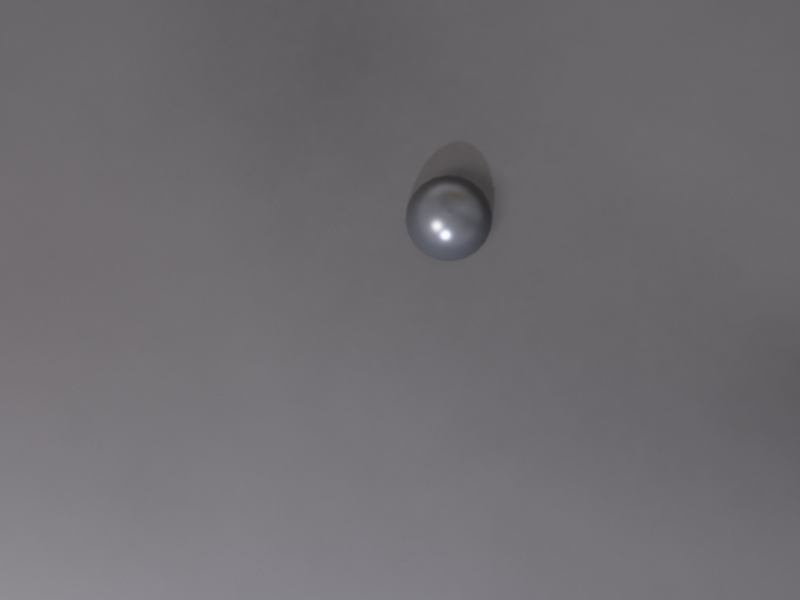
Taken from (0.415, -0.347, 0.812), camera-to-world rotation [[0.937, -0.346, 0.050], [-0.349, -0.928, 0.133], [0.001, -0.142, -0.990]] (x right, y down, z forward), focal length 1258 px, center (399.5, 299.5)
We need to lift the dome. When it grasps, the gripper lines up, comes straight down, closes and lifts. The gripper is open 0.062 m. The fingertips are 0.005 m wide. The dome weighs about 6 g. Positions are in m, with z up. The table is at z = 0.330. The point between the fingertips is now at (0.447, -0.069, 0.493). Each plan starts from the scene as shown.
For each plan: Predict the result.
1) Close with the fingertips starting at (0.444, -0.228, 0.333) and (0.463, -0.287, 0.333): A finger catches its edge, and pushes it aside.
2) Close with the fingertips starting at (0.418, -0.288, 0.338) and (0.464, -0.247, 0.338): A finger hits the dome on the way in.
